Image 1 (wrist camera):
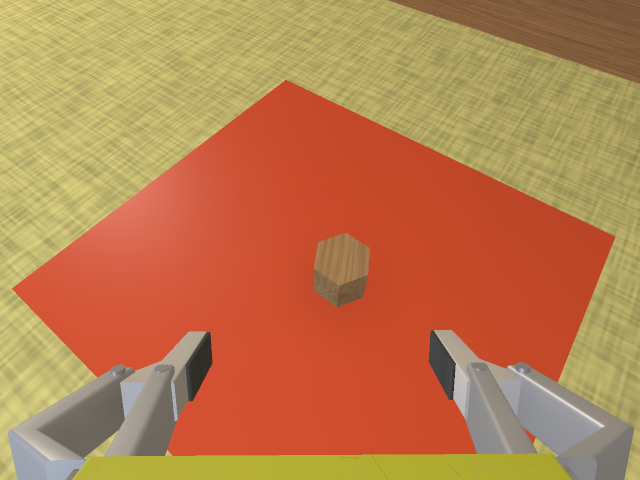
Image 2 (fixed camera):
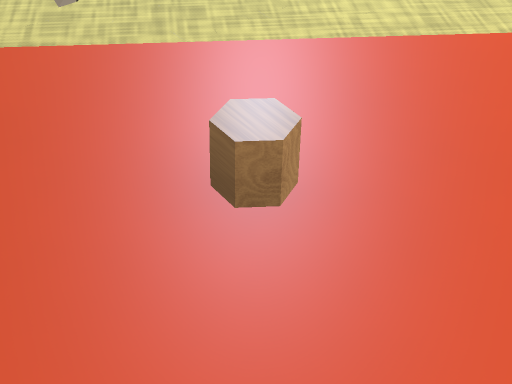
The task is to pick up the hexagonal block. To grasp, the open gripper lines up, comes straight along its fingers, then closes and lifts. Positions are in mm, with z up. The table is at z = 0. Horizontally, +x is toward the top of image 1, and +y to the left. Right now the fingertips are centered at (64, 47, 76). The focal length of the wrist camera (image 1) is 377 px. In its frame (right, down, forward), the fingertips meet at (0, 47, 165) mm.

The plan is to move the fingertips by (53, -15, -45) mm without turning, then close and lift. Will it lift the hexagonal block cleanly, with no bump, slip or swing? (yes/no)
no

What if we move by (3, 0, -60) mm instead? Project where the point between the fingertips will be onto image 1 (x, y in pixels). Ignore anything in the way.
(320, 372)

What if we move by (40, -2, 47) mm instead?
(325, 209)

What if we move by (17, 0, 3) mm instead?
(320, 306)

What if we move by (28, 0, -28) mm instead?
(320, 310)
